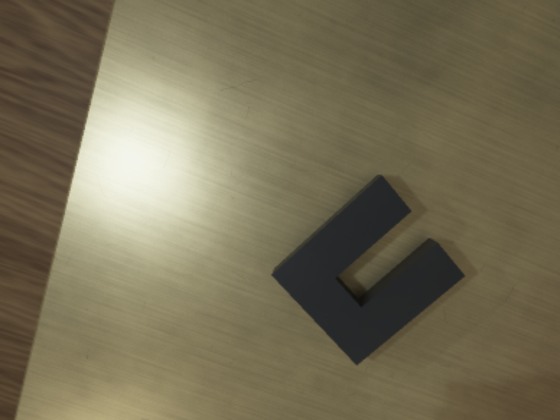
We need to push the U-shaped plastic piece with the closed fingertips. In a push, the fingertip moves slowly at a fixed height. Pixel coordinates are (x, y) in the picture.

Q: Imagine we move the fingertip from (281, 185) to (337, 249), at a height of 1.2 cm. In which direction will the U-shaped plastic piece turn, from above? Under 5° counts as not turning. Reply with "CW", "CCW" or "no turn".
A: no turn
